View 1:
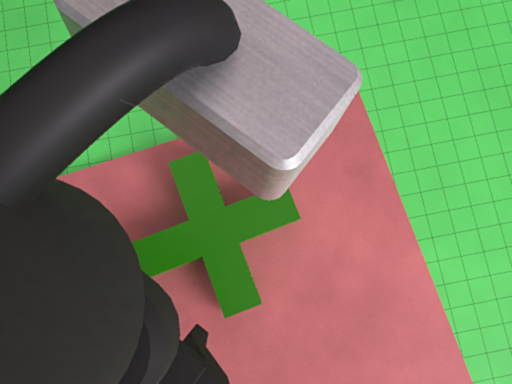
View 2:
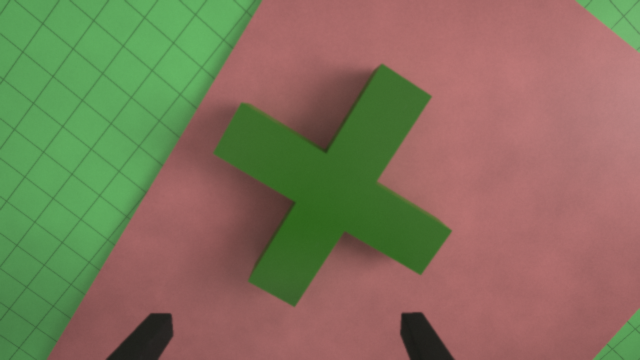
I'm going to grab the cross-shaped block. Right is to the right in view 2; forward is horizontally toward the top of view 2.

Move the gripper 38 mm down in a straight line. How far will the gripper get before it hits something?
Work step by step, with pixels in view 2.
Path of the gripper's tip: (287, 324) to (293, 276)
Height above the table: 29 mm to -9 mm
After 30 mm, a finger hits the table at (198, 277).
Answer: About 30 mm
